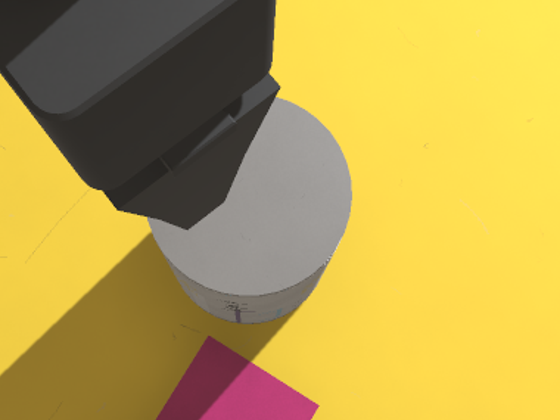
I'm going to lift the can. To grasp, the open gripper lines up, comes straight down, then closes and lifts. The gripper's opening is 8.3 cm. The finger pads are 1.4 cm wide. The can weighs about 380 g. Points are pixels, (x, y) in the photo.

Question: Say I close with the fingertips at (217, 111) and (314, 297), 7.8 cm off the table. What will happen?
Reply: It's held firmly, and lifts cleanly.
